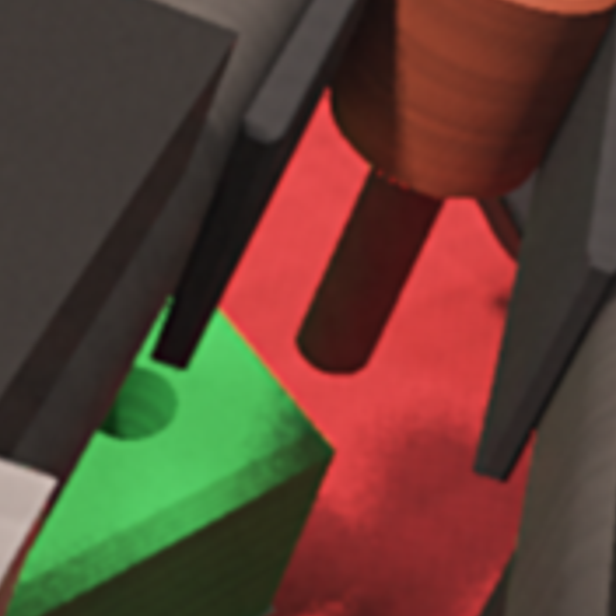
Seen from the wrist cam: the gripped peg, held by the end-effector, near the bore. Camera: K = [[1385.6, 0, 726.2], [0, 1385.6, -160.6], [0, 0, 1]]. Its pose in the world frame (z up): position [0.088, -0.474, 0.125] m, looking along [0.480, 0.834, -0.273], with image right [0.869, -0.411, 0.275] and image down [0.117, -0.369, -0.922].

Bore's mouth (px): [129, 402]
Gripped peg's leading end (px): [334, 345]
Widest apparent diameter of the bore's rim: 97 px
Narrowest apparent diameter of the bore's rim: 75 px
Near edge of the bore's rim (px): [113, 438]
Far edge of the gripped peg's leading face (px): [342, 316]
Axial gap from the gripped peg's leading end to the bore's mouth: 11.3 mm
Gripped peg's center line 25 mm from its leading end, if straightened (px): [460, 39]
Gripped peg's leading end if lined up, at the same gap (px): [172, 279]
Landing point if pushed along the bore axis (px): [285, 464]
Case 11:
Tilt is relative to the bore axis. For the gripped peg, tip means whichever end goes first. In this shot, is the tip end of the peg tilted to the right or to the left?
It's tilted to the left.
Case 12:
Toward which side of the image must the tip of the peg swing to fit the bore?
Right
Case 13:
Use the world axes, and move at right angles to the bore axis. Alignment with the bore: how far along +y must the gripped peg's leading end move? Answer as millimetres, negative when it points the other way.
5.3
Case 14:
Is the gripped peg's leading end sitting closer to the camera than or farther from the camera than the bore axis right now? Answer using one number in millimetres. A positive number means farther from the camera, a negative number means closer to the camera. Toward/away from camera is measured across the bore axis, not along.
-1.6
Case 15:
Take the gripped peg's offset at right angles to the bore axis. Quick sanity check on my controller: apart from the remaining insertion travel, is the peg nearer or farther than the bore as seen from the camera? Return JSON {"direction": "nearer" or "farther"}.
{"direction": "nearer"}
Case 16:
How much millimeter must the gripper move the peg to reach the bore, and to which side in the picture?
11.1 mm to the left
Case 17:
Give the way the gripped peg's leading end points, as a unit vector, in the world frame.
[-0.11, 0.14, -0.98]
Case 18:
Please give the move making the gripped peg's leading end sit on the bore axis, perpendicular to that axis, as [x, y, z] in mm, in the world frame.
[-9.8, 5.3, 1.5]
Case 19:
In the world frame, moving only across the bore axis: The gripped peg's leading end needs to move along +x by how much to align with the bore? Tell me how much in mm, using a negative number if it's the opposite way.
-9.8
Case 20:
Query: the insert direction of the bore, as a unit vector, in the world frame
[-0.08, 0.14, -0.99]
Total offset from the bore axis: 11.2 mm
